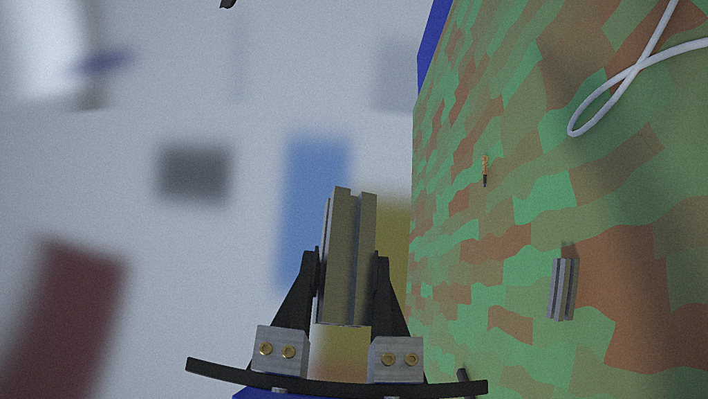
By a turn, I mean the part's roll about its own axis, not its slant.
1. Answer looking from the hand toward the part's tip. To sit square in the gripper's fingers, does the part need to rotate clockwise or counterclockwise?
Counterclockwise

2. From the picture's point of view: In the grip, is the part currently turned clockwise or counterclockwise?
Clockwise
